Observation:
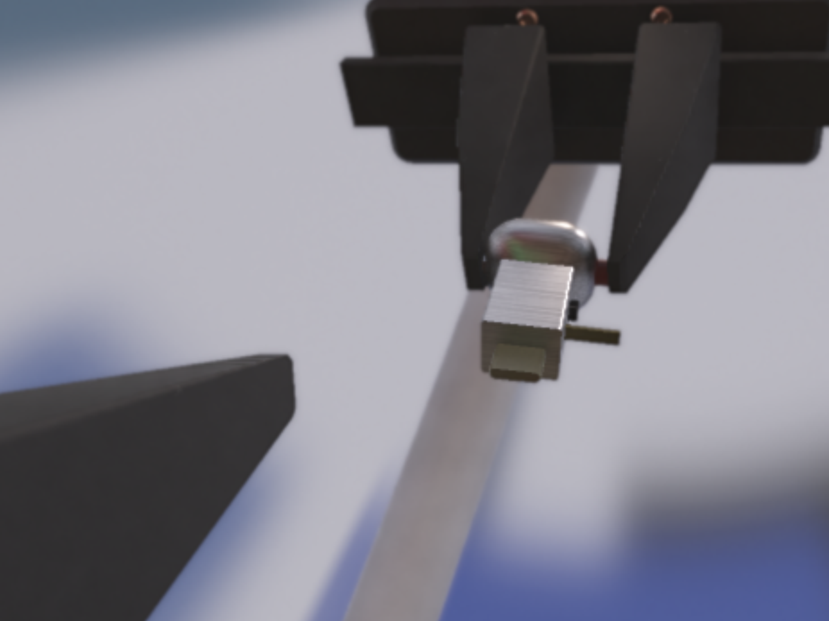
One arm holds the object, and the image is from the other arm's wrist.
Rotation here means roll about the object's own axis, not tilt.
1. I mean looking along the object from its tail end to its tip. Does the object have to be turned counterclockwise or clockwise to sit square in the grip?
Clockwise
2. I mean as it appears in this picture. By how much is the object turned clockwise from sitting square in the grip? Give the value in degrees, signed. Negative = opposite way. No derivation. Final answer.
7.1
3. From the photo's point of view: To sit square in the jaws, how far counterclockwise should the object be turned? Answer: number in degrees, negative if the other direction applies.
7.1
